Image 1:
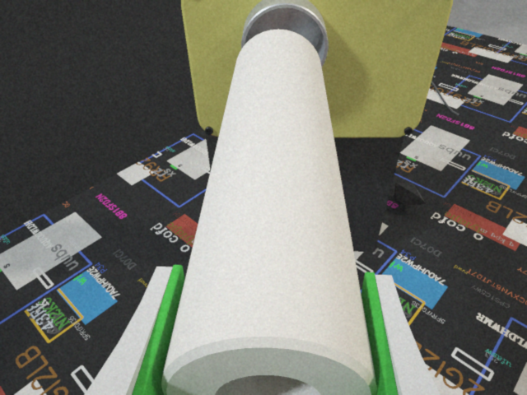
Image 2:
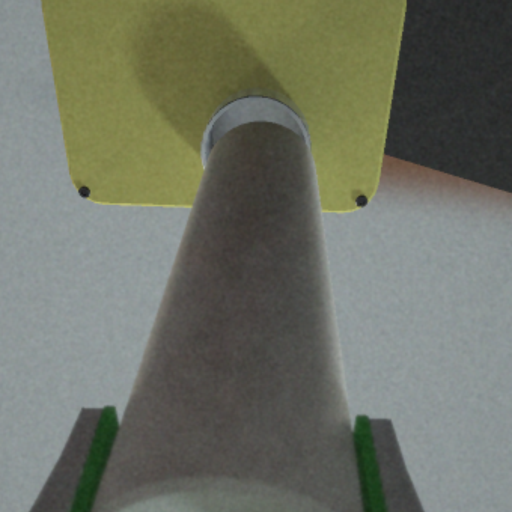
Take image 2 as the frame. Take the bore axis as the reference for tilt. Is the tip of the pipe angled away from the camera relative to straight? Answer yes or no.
no

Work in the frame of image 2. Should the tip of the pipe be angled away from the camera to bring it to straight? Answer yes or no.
yes

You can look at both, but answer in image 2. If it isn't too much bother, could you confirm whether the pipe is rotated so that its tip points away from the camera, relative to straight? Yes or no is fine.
No

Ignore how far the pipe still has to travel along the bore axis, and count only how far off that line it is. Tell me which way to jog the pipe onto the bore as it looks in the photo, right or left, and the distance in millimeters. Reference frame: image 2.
Left, 2.6 millimeters

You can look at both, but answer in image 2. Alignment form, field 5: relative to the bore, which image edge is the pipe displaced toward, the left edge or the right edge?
Right edge

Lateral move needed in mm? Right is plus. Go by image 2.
-2.6 mm
